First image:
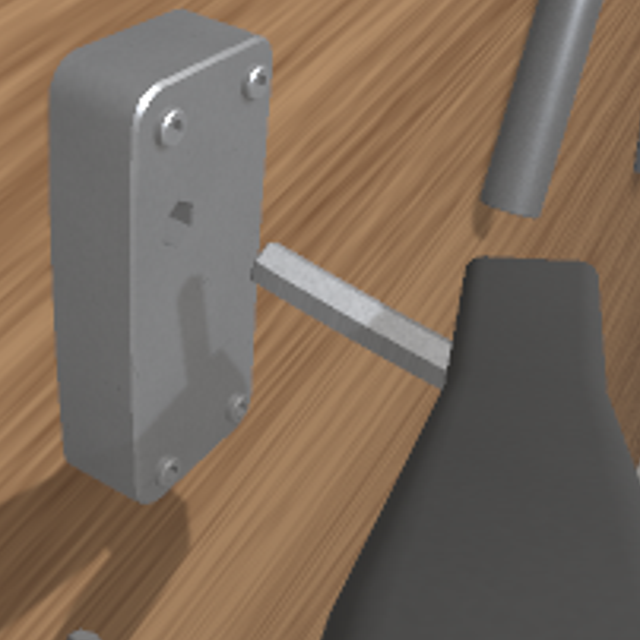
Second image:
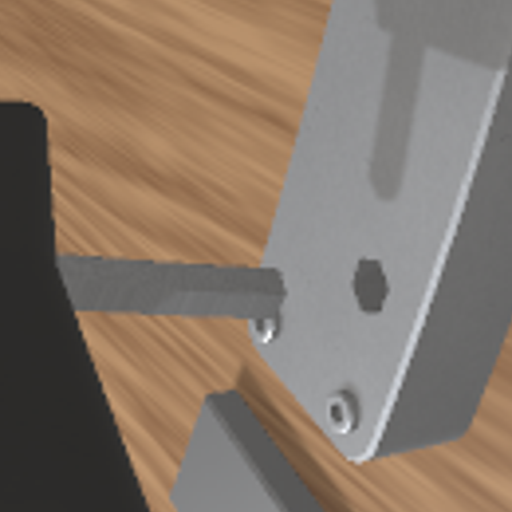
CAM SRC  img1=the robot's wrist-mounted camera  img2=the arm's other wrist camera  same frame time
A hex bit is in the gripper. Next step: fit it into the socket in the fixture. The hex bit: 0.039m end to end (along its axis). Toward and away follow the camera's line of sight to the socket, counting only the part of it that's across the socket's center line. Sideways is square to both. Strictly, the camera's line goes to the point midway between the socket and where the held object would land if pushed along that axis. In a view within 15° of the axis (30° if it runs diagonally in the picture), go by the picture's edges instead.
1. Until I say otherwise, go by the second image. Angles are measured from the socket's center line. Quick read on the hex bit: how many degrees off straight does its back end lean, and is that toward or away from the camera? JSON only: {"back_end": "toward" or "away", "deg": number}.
{"back_end": "toward", "deg": 7}
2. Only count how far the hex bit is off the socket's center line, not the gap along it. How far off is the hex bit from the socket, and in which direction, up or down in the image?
1 mm up
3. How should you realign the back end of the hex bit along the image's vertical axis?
Tilt it down
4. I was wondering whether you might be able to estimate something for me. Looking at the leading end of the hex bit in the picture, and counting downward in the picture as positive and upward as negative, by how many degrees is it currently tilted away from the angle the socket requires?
+7°
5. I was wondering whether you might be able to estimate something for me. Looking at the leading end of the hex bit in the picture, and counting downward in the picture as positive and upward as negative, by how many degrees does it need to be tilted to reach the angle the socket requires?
-7°
